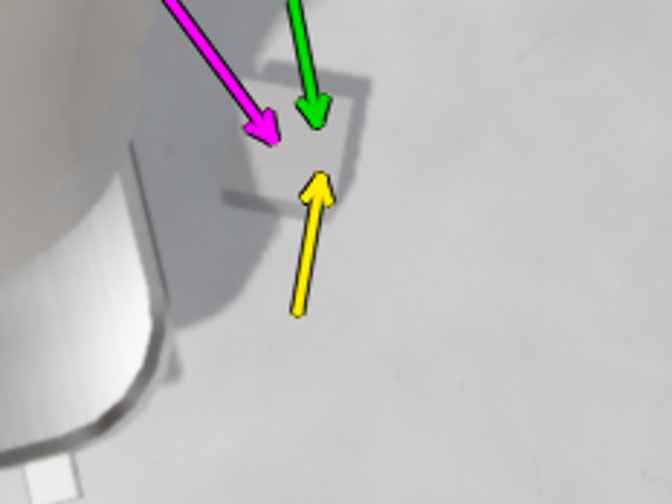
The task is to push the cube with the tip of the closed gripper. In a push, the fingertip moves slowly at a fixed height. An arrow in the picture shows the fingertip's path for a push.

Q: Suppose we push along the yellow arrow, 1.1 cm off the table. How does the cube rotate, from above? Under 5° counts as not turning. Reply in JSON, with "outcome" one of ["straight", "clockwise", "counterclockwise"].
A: {"outcome": "counterclockwise"}

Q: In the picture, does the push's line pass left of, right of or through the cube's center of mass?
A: Right of it

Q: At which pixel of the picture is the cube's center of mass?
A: (286, 153)
